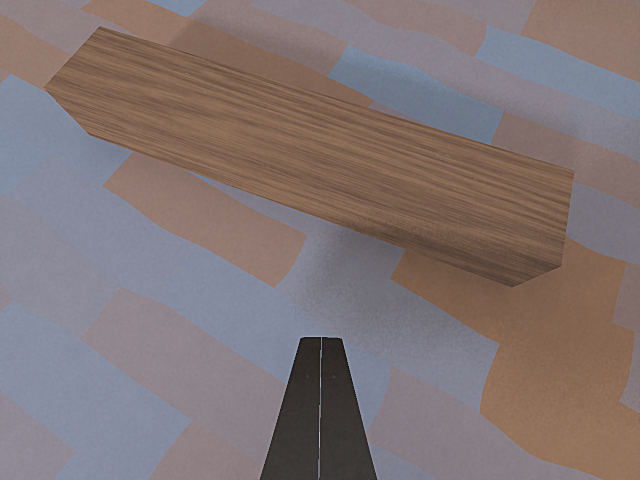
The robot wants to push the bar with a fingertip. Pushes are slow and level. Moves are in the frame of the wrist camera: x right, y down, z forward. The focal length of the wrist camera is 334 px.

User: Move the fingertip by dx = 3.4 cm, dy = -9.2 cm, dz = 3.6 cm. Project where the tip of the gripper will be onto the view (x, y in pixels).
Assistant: [402, 98]

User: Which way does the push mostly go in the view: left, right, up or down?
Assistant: up

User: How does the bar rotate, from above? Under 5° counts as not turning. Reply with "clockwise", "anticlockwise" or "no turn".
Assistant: anticlockwise

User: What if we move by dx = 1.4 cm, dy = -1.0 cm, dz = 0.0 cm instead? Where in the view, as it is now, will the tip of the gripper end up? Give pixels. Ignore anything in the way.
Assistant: [366, 310]

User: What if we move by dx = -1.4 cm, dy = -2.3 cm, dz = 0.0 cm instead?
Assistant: [278, 270]
